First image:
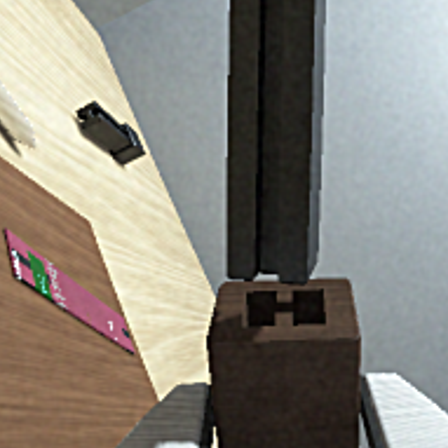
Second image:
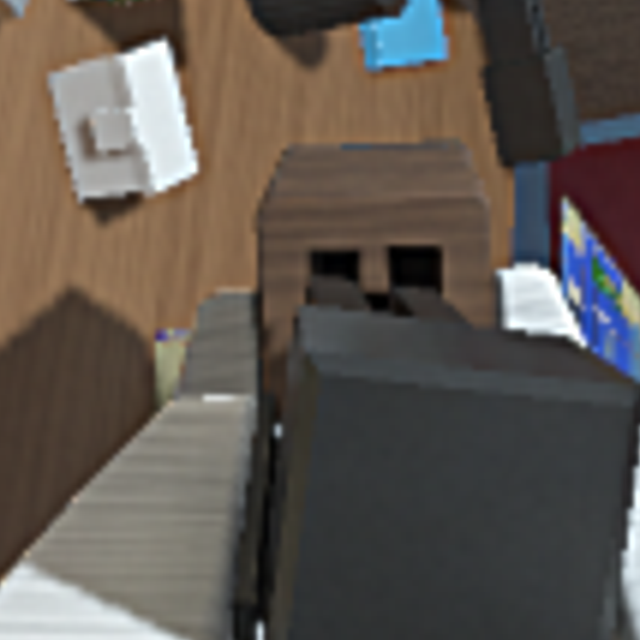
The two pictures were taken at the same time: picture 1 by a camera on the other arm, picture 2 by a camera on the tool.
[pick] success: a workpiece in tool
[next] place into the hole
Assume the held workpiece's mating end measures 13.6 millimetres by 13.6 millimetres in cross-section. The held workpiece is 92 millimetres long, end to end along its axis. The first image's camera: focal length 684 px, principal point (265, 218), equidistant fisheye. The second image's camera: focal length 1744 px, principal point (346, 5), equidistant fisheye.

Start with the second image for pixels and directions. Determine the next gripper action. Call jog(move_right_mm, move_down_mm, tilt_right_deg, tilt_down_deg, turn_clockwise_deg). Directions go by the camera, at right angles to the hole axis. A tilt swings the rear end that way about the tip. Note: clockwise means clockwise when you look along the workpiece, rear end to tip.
jog(1.3, -2.0, -4, 7, -9)
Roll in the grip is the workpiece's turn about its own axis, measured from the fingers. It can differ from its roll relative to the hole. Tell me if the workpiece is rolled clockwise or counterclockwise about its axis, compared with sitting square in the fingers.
clockwise
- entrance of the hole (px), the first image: (283, 307)
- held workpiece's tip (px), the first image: (273, 272)
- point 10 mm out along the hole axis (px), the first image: (281, 255)
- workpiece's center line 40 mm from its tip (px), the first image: (279, 37)
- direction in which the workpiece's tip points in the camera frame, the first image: [-0.02, 0.98, 0.21]
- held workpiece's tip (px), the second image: (363, 345)
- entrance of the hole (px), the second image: (376, 311)
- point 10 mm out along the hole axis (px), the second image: (376, 332)
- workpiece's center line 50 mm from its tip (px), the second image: (399, 420)
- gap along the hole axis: 7.6 mm
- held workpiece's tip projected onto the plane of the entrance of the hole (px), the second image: (364, 329)
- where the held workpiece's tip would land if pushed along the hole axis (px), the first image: (276, 312)
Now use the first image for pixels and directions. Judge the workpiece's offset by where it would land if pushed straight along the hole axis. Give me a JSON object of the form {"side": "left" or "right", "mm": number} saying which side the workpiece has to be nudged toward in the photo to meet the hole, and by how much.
{"side": "right", "mm": 1.5}
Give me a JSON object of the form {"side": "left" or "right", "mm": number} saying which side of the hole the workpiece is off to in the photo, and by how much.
{"side": "left", "mm": 1.5}
